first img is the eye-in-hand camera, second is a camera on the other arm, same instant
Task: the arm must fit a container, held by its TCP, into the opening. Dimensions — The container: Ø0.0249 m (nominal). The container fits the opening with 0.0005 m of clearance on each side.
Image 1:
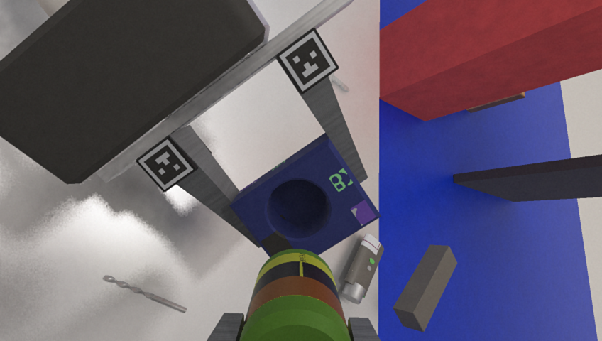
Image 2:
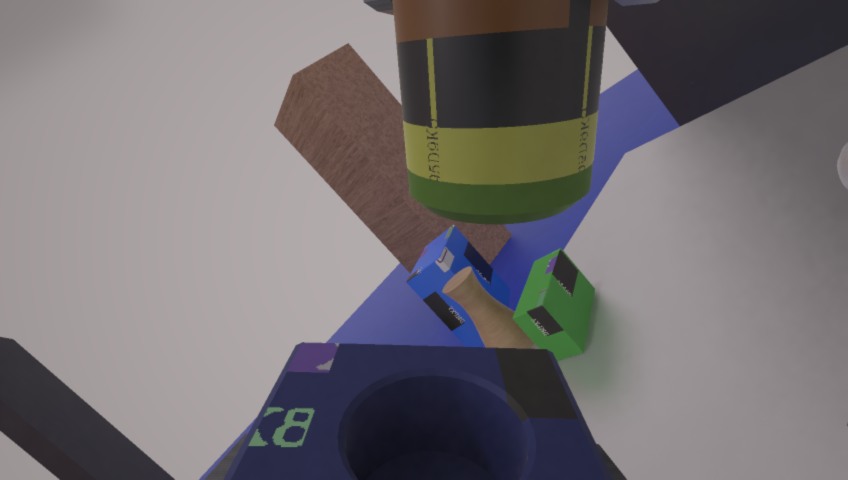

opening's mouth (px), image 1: (297, 210)
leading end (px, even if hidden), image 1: (295, 283)
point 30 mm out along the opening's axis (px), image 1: (296, 243)
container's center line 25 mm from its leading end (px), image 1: (295, 333)
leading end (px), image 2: (496, 197)
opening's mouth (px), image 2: (436, 426)
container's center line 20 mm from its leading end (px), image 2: (496, 44)
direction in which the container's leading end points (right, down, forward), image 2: [0.07, 0.91, 0.40]
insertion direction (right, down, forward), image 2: [-0.02, 0.95, 0.32]
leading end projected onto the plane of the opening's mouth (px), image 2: (482, 380)
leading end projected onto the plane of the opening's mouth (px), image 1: (297, 240)
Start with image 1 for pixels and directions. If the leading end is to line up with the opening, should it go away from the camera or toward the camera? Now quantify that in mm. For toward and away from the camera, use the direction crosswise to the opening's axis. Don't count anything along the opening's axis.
toward, 13.4 mm
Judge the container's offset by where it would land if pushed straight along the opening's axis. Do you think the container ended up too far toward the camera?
No
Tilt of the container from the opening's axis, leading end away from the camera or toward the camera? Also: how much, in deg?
away, 7°
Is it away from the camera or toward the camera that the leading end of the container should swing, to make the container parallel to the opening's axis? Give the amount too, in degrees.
toward, 7°
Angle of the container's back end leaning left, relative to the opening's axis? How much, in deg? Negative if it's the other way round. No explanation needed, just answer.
-1
